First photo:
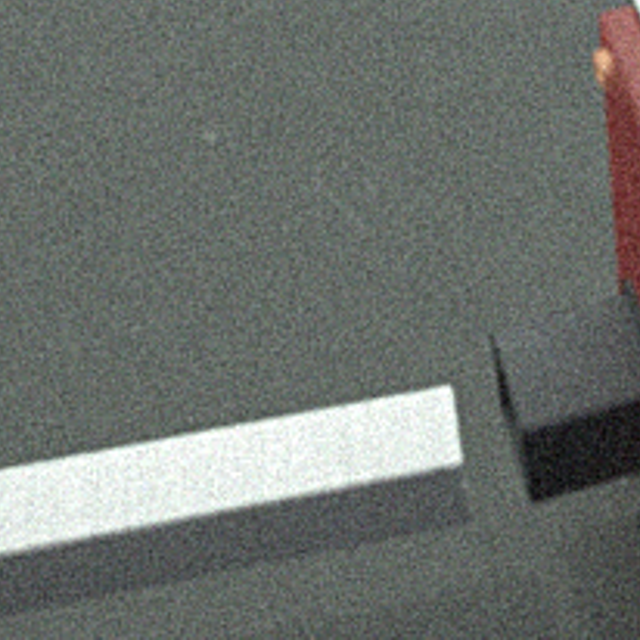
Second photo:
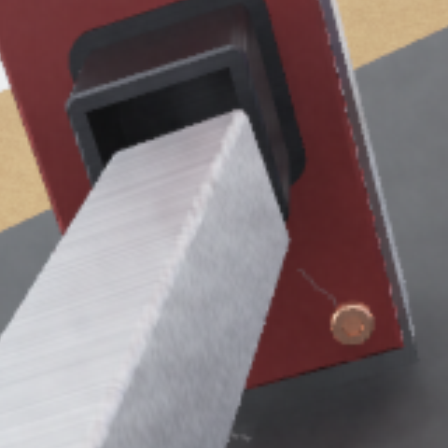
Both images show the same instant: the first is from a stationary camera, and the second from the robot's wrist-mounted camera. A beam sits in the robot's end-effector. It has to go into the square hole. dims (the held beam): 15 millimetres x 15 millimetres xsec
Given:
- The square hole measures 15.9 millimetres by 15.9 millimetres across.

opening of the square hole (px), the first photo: [510, 418]
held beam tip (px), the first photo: [460, 454]
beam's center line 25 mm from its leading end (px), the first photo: [288, 488]
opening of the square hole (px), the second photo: [178, 163]
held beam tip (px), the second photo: [200, 201]
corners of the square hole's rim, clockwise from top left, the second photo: [85, 112], [228, 66], [269, 212], [131, 253]
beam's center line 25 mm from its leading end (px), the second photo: [159, 291]
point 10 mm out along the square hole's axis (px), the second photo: [173, 191]
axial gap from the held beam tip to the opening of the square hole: 8 mm
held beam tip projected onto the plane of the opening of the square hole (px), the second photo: [204, 178]
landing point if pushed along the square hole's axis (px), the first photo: [515, 438]

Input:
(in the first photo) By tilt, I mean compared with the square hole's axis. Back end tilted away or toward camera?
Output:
away

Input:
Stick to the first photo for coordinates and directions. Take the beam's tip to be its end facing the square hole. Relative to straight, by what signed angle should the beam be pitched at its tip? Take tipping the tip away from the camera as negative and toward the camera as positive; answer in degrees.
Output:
-4°

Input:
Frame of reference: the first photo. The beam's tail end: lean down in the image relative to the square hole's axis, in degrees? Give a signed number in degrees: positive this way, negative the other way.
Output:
-5

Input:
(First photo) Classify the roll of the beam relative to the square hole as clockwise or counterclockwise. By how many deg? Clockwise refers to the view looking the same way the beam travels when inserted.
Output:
4° counterclockwise

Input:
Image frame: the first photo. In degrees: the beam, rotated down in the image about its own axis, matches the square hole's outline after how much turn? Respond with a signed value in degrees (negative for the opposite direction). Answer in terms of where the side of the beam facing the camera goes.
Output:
+4

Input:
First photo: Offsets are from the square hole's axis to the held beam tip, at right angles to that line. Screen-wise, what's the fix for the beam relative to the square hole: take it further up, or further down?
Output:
Take it further up on the screen.

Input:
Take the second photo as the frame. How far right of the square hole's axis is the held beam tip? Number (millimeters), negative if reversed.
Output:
+3
